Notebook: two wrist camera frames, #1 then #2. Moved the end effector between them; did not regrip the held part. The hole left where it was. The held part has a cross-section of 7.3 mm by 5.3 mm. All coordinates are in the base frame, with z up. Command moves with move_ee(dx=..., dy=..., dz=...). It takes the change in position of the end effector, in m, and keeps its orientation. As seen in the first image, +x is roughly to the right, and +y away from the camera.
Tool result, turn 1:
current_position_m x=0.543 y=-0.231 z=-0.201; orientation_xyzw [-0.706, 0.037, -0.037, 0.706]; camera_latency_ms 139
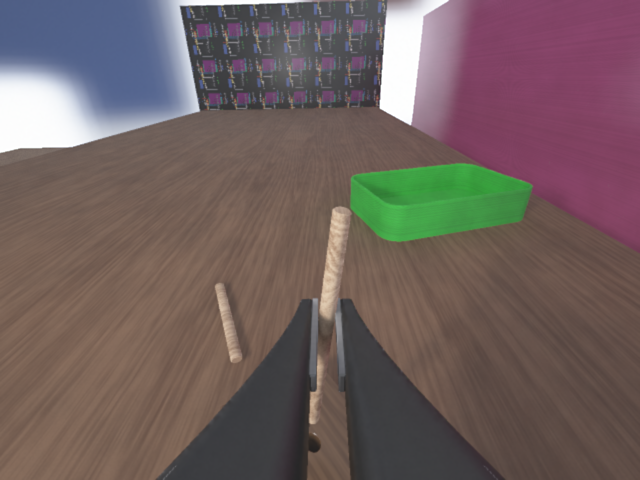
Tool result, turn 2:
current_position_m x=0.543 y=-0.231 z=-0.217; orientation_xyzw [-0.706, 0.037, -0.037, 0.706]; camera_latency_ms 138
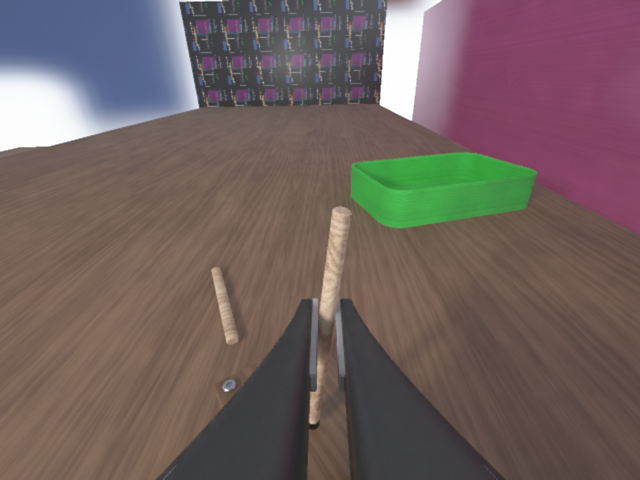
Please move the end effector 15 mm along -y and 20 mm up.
move_ee(dx=0.000, dy=-0.015, dz=0.020)
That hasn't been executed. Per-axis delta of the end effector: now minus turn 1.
x=0.000 y=0.000 z=-0.016
